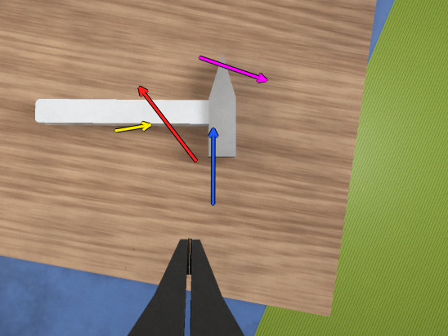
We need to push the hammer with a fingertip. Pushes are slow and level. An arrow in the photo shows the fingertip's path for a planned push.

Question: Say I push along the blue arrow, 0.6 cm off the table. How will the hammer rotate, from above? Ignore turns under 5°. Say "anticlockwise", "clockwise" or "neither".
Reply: neither
